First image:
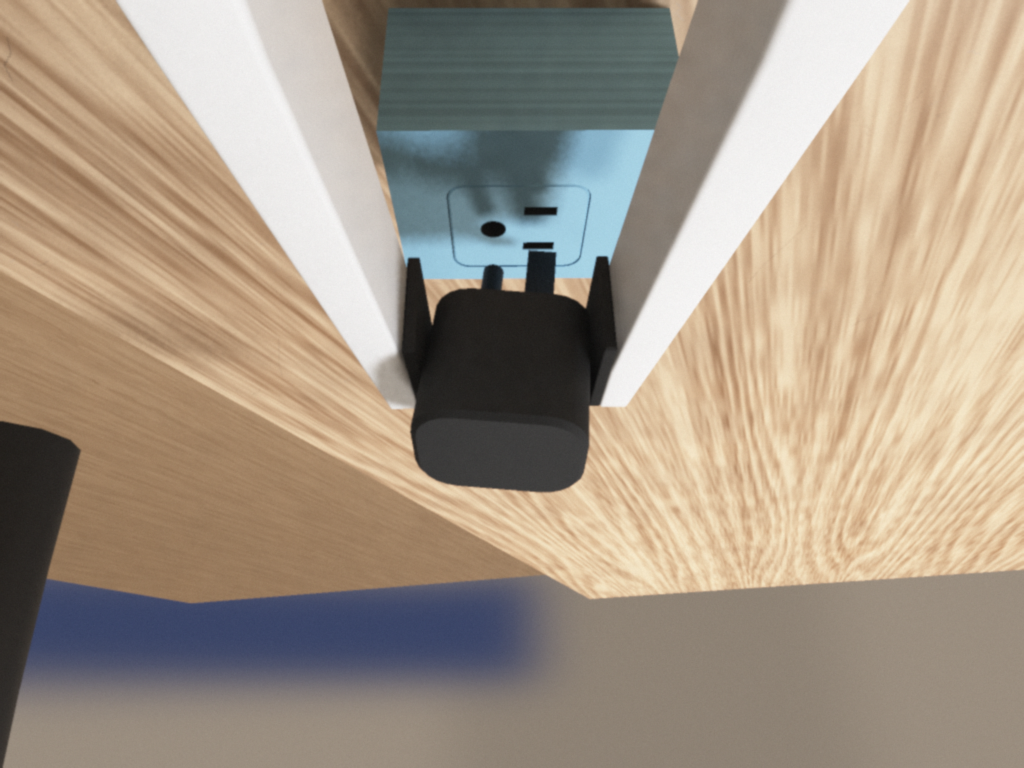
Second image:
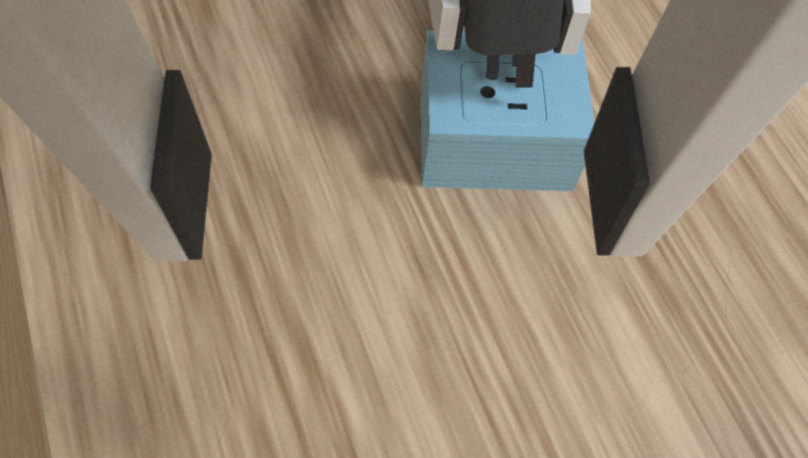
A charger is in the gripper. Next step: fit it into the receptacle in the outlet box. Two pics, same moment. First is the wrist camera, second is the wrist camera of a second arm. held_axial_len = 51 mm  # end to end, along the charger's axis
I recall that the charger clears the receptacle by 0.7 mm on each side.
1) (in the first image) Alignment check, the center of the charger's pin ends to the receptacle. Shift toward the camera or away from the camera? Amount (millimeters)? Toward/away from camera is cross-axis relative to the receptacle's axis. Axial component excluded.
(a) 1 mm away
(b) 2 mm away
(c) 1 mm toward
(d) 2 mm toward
d

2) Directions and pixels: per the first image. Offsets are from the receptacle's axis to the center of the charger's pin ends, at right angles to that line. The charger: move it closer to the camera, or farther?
Closer

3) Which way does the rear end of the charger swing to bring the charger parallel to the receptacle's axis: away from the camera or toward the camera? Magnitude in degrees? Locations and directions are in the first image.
Away, 12.6°

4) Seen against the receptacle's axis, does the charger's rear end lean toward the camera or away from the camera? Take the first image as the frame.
Toward

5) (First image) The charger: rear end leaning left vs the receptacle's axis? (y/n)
Yes

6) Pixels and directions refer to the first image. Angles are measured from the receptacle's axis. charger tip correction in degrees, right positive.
-5.2
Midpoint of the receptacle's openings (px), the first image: [517, 229]
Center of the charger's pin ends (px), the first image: [518, 272]
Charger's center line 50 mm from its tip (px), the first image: [499, 453]
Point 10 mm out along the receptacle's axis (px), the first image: [518, 263]
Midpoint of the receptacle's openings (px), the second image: [503, 92]
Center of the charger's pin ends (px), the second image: [508, 76]
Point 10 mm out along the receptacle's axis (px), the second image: [507, 75]
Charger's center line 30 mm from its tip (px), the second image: [512, 6]
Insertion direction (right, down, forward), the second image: [-0.06, 0.49, 0.87]
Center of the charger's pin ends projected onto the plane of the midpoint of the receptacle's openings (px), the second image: [503, 96]
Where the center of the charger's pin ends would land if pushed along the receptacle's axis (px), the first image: [517, 233]
